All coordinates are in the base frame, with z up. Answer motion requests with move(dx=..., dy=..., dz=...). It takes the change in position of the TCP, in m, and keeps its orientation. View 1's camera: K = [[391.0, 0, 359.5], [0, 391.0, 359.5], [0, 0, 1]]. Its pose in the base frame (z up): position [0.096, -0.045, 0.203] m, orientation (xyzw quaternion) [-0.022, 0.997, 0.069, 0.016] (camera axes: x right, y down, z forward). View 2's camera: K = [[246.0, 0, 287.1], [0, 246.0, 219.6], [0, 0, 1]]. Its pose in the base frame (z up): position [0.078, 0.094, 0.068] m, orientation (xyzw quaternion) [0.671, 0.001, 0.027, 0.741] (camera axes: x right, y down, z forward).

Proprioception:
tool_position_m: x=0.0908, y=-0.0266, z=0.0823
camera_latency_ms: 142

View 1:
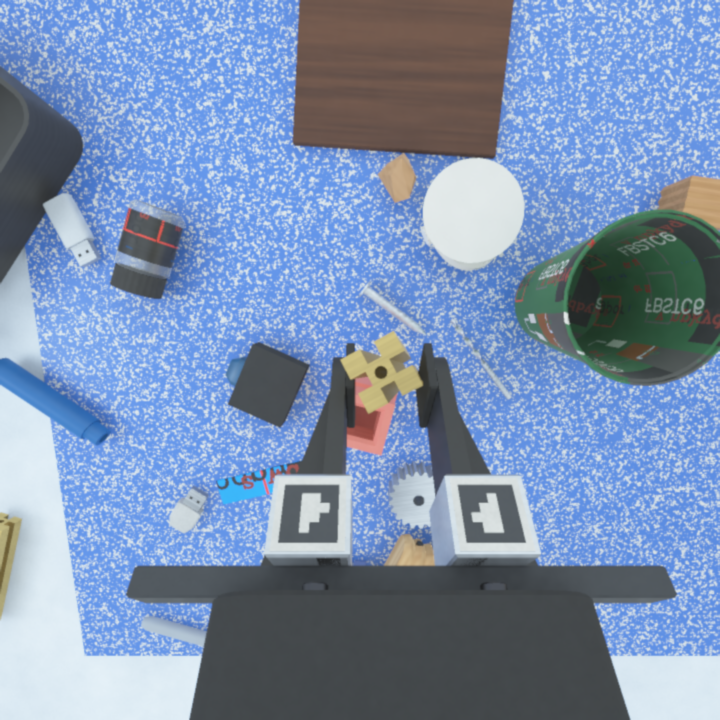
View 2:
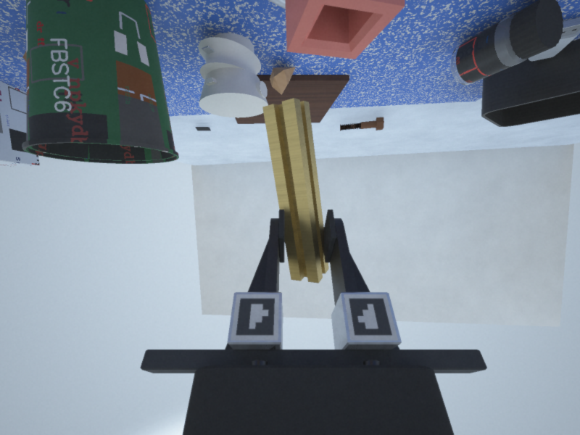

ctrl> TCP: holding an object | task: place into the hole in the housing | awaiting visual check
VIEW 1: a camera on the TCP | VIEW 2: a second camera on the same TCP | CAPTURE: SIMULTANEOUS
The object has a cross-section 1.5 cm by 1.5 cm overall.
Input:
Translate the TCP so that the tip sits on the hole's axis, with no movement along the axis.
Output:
move(dx=0.0158, dy=0.0291, dz=0.0000)
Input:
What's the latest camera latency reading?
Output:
142 ms
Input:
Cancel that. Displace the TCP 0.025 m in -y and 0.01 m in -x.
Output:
move(dx=-0.0100, dy=-0.0250, dz=0.0000)
